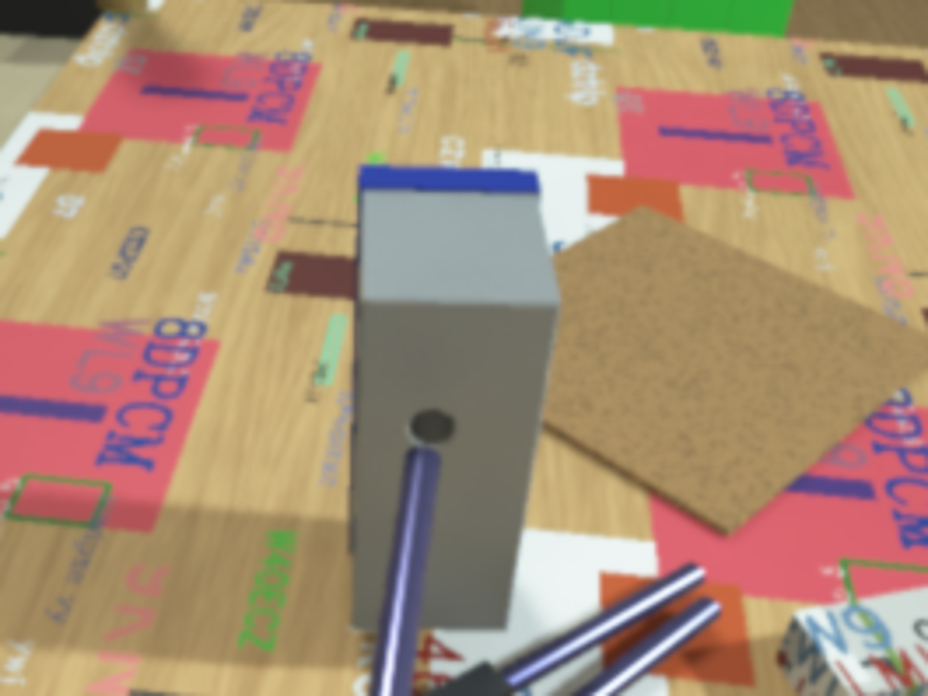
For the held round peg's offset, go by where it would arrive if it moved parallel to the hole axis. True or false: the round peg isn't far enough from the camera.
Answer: True
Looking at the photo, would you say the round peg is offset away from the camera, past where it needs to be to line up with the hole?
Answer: No
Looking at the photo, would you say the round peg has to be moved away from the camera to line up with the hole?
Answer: Yes
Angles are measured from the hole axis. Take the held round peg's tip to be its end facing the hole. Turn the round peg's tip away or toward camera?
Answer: away
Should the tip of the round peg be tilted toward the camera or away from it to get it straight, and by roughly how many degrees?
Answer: Away from the camera, 2°
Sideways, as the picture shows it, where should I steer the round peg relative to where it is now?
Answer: Further right
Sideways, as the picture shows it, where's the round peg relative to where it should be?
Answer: Too far left
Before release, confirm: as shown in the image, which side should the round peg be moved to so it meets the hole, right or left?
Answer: Right
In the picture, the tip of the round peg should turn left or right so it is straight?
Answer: left
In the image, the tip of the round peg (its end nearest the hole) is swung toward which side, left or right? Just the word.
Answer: right
